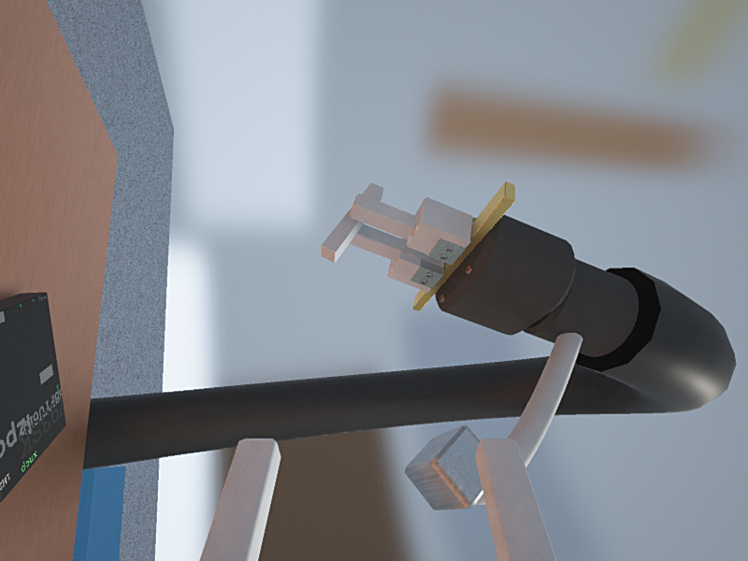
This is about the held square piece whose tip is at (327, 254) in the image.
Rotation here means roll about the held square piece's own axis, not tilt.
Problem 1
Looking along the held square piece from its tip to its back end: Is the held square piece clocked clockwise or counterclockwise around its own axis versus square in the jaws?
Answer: counterclockwise
